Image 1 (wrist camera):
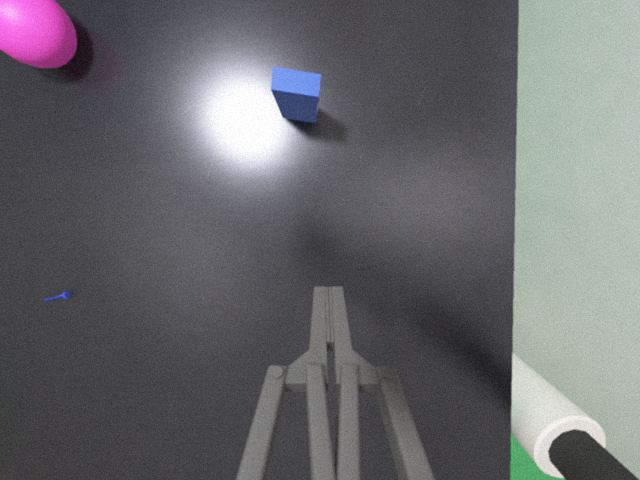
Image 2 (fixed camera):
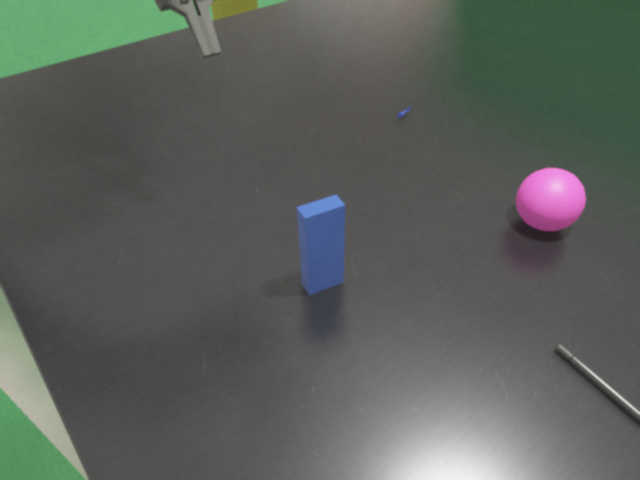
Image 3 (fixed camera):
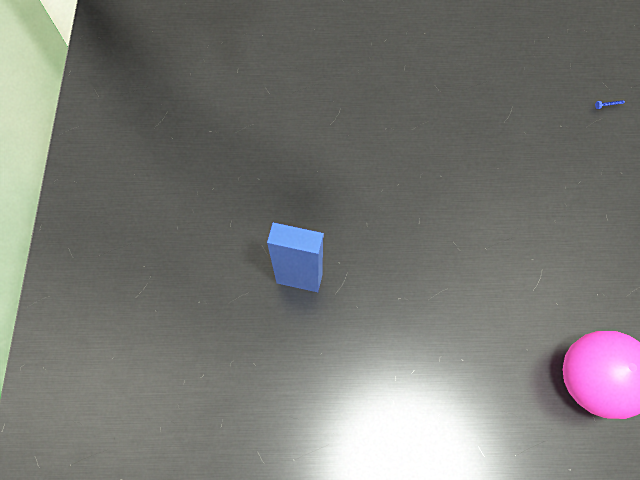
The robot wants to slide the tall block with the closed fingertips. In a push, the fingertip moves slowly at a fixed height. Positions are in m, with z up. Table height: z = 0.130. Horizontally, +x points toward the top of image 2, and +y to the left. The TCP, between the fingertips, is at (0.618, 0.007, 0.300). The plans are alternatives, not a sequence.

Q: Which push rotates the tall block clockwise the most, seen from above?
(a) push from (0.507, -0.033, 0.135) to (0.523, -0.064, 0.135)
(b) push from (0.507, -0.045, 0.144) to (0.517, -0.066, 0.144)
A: (a)

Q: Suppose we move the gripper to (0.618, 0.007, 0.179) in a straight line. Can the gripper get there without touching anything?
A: Yes.

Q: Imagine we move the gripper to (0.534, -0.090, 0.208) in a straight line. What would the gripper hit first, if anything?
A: The tall block
